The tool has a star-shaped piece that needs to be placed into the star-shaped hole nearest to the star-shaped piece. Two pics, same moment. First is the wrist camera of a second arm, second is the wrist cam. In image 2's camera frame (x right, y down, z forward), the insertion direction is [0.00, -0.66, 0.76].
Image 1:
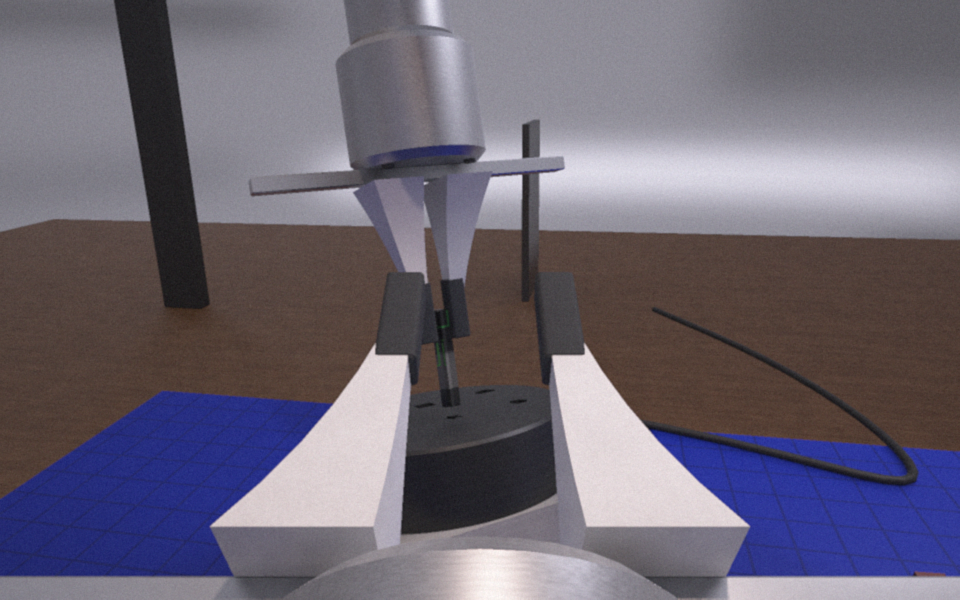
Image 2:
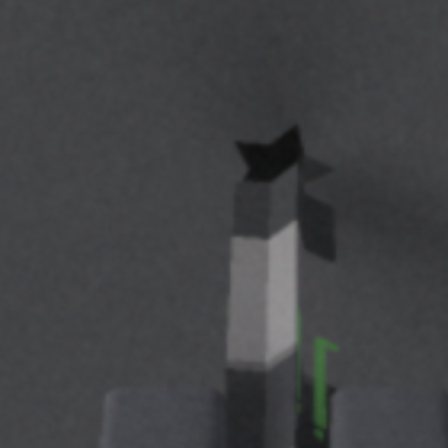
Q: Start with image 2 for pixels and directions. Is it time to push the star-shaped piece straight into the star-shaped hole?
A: Yes. It's lined up and straight, so guide it straight in.
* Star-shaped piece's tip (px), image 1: (451, 405)
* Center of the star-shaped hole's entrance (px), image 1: (452, 417)
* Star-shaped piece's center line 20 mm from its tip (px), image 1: (445, 358)
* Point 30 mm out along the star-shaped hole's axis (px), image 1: (443, 346)
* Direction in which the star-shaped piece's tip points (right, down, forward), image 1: [0.12, 0.99, 0.06]
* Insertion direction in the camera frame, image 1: [0.13, 0.99, 0.06]
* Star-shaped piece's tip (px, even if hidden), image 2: (279, 203)
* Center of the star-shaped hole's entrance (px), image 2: (279, 169)
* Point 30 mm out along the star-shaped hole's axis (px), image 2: (279, 416)
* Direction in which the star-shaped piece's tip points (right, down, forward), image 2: [0.01, -0.66, 0.75]
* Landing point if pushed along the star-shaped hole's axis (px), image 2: (279, 169)
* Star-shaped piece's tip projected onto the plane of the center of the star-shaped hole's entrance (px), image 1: (452, 417)
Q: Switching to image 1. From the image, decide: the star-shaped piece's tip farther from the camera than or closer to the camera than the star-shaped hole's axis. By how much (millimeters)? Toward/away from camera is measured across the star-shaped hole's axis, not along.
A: 0.0 mm
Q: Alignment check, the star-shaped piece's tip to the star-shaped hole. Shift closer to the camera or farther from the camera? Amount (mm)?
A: 0.0 mm
